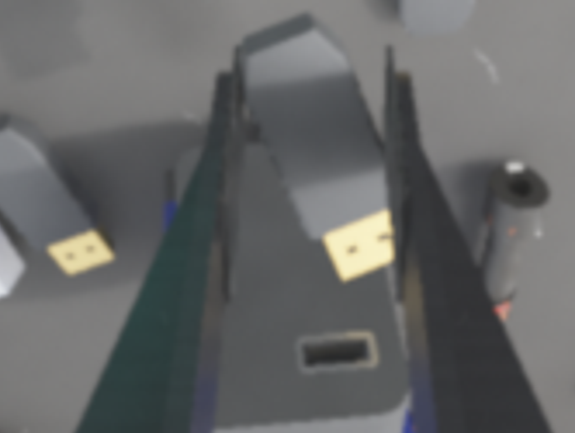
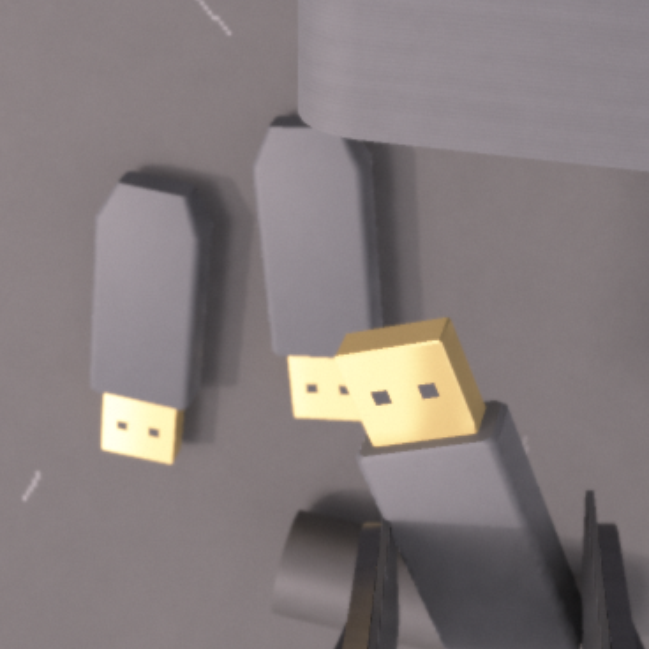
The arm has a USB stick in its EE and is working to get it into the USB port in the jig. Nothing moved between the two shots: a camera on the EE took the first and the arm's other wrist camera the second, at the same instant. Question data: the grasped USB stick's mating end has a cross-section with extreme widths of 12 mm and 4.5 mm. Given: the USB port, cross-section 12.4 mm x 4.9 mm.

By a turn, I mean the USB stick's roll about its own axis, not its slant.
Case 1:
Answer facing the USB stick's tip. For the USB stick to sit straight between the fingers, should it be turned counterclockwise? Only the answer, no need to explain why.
yes
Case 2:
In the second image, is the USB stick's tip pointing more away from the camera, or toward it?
toward
